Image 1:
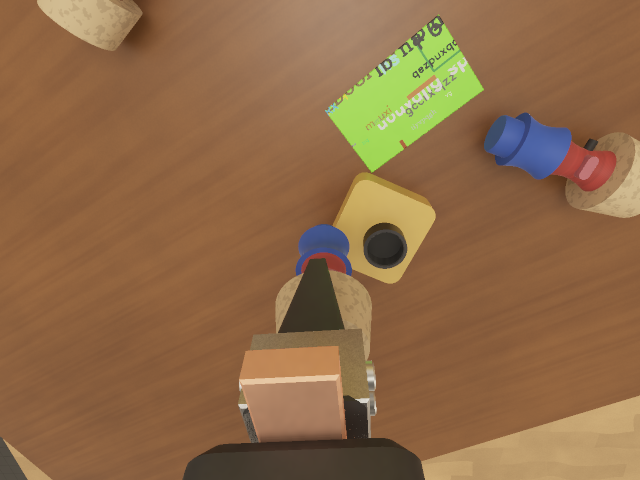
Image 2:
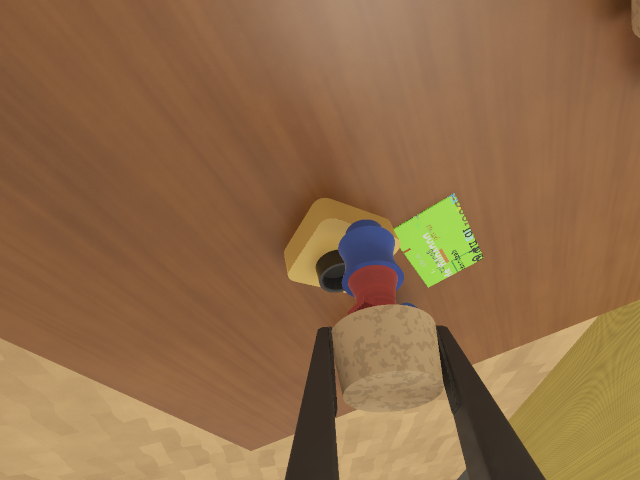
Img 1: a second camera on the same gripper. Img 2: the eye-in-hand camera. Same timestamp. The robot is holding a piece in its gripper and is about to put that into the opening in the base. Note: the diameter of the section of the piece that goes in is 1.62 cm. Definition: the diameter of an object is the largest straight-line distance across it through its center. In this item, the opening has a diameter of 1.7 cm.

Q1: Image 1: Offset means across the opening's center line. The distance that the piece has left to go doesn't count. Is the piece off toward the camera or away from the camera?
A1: toward the camera
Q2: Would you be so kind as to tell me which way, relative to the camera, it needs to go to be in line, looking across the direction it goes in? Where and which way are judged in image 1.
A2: Away from the camera
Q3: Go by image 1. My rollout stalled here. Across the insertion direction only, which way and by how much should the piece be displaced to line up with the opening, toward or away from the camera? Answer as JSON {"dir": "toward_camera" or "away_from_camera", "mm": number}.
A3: {"dir": "away_from_camera", "mm": 7.0}
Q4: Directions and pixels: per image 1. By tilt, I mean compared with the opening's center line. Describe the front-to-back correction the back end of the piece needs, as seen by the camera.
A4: Leaning toward the camera
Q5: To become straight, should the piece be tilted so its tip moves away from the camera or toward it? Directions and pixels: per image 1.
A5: It should be tilted so its tip moves away from the camera.
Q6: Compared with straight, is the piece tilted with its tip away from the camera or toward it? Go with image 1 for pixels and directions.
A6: It's tilted with its tip toward the camera.
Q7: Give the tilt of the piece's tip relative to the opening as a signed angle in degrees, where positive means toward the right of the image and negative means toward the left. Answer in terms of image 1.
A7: -3°
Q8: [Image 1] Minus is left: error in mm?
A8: -28.9 mm
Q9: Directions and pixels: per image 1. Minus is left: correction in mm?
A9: 28.9 mm
